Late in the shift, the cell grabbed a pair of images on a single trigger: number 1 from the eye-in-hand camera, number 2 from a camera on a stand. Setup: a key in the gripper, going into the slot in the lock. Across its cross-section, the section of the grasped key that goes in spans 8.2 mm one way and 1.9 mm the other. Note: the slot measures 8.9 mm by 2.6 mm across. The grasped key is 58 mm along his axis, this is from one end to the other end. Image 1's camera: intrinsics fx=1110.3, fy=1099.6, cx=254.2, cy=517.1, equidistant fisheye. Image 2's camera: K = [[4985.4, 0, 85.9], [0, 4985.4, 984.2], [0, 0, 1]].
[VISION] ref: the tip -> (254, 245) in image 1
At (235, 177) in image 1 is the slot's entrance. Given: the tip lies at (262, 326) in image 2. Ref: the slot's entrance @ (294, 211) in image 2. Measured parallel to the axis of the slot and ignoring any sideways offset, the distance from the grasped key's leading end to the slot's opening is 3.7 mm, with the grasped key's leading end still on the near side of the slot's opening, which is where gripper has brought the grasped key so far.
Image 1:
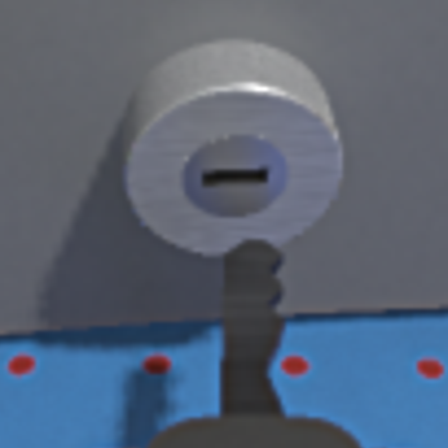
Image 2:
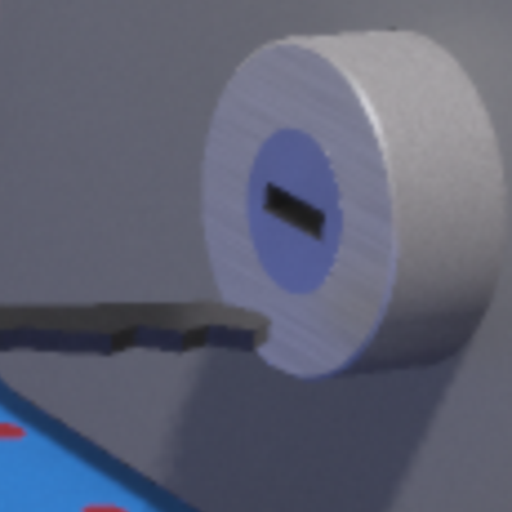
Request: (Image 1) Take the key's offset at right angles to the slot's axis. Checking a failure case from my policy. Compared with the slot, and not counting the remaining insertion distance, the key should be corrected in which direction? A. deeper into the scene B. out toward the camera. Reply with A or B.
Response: B
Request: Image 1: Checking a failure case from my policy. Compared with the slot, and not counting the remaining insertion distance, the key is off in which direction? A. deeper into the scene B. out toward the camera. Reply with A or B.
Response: A
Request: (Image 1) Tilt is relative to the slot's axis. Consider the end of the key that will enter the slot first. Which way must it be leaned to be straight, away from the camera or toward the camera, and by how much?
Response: Toward the camera, 3°
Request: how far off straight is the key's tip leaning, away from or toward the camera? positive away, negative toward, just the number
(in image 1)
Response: +3°
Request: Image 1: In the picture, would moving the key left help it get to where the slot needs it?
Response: Yes
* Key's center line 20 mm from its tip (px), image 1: (254, 345)
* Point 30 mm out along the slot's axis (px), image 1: (260, 335)
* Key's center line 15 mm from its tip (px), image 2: (108, 329)
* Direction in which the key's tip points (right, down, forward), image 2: [0.89, -0.08, 0.45]
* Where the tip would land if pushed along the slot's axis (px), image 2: (297, 321)
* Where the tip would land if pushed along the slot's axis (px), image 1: (251, 227)
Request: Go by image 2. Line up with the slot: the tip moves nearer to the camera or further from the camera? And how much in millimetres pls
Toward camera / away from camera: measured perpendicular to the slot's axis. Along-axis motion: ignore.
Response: 1.2 mm nearer
